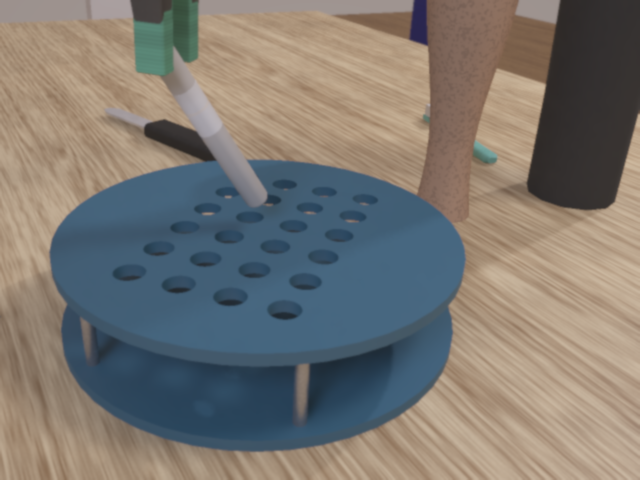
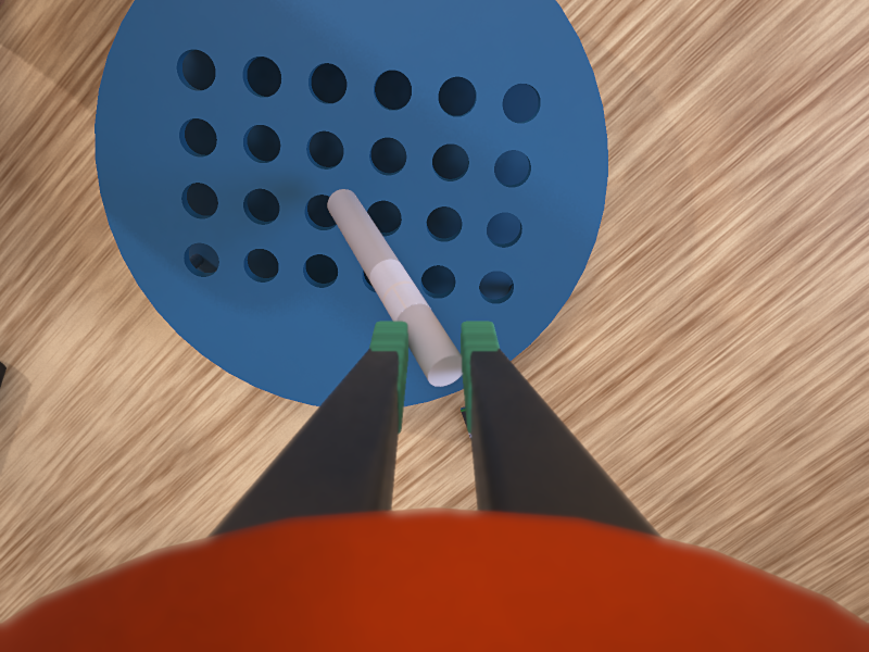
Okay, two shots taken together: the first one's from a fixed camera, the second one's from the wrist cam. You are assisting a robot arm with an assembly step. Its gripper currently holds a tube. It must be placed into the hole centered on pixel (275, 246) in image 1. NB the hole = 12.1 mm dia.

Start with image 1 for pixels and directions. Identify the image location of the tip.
(257, 199)
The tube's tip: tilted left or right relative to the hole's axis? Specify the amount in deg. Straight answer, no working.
right, 26°
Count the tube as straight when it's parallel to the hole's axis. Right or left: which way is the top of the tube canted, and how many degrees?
Left, 26 degrees
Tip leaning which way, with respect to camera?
Away from the camera.
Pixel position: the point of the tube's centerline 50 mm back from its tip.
(197, 108)
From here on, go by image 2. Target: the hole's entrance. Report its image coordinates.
(388, 156)
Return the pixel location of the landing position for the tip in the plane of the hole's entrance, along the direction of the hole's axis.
(346, 194)
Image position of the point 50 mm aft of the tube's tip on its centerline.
(399, 295)
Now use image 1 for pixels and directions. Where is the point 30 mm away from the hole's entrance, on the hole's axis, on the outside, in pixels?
(277, 177)
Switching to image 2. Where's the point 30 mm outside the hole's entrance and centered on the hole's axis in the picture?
(381, 170)
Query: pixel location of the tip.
(341, 201)
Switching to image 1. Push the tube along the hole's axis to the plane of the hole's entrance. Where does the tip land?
(257, 227)
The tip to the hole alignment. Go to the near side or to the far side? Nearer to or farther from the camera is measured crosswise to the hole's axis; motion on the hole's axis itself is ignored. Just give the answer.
near side
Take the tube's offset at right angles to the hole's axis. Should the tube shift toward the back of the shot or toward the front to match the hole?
Toward the front
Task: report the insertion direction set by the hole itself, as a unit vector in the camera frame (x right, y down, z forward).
[-0.05, 0.89, 0.46]
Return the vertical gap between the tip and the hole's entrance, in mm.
12.8 mm
